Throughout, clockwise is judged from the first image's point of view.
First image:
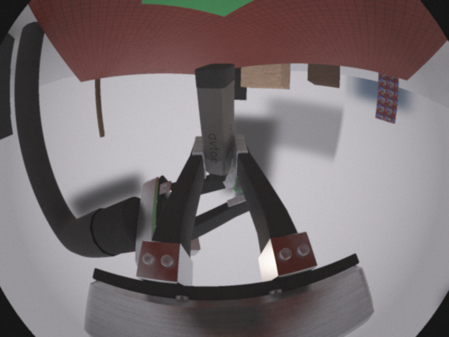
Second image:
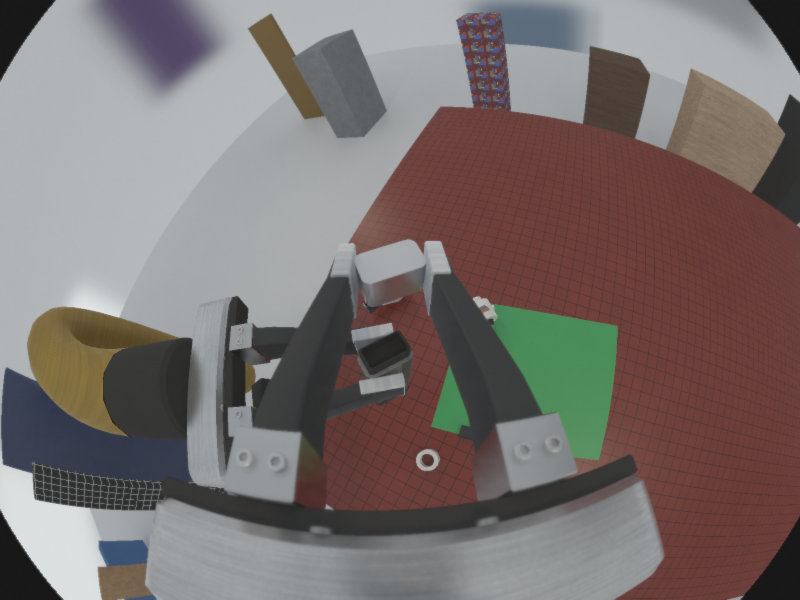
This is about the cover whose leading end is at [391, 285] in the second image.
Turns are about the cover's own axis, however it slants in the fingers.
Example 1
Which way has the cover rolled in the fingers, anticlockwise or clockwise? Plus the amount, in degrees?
clockwise, 20°
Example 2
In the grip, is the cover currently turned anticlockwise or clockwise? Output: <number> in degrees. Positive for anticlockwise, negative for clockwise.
-20
